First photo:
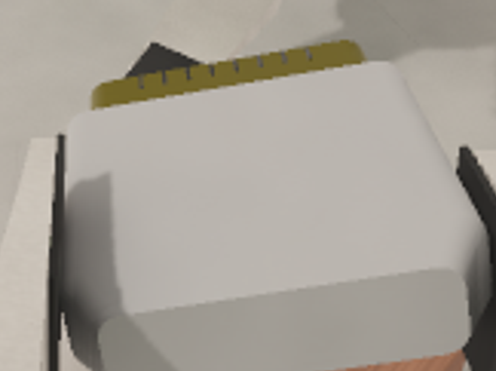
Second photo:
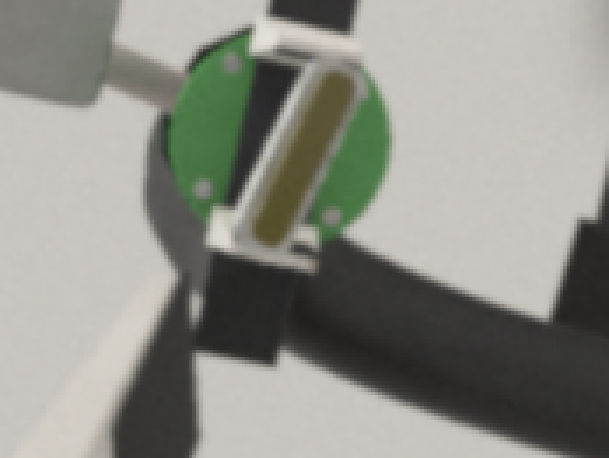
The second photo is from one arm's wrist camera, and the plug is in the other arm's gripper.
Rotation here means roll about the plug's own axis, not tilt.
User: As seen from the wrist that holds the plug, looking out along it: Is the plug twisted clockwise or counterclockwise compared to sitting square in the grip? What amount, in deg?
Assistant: 13° counterclockwise
